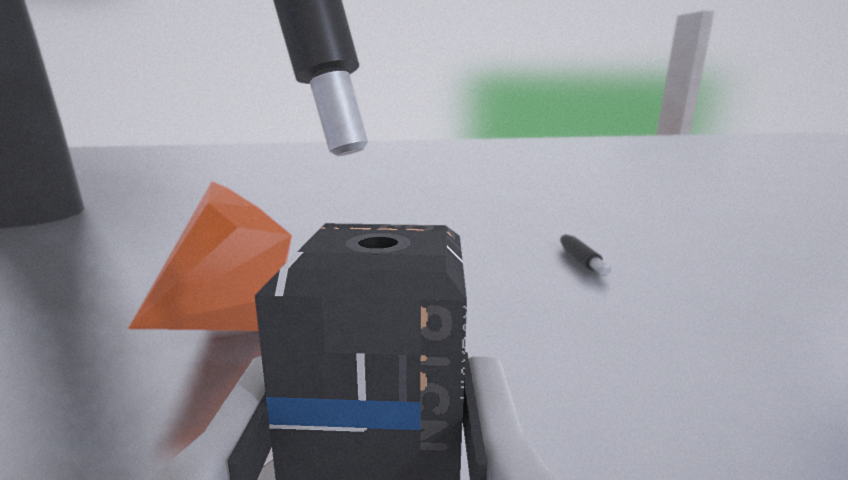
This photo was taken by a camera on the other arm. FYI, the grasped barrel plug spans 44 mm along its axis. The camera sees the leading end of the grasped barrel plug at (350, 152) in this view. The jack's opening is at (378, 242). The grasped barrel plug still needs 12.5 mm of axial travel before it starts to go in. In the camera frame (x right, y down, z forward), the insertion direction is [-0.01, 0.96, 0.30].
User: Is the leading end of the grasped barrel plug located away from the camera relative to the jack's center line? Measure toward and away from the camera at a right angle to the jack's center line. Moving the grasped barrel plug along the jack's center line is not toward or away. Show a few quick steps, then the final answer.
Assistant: Tip at (350, 152), jack at (378, 242)
Gap along the axis ≈ 12.5 mm
Pushed straight in, it lands at (353, 239)
Its miss has a component of 4.2 px away from the camera
Scale that way ≈ 2.06 px/mm
Offset = 4.2 / 2.06 = 2.0 mm
Final answer: Yes
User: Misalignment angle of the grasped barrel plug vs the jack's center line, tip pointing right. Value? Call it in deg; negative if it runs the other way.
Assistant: 14
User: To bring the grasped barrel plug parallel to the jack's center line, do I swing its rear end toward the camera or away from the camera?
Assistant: Toward
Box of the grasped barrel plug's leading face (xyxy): [336, 148, 363, 156]
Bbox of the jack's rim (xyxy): [358, 236, 398, 249]
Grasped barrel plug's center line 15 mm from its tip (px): (319, 42)
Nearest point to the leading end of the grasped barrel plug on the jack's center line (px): (376, 153)
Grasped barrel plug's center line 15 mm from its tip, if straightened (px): (345, 33)
